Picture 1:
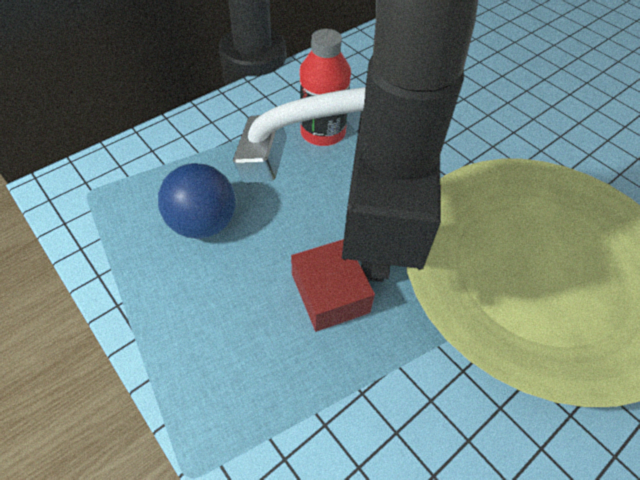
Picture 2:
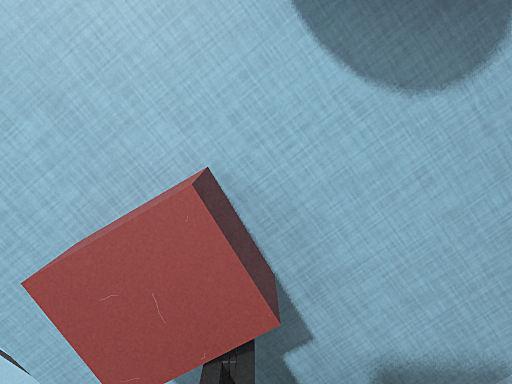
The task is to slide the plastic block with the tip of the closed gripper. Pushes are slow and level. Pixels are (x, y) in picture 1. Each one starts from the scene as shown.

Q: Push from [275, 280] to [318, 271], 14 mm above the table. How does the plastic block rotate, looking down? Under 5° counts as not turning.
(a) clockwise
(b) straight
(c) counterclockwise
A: a

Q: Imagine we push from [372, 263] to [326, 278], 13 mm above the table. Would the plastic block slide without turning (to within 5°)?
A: No.

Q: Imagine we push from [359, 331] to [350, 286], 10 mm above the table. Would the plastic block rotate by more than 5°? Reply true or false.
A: true

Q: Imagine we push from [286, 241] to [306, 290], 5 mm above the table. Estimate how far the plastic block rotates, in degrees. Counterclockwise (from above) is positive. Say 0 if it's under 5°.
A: 28

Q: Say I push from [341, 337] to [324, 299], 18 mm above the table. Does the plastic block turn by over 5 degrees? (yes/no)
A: yes
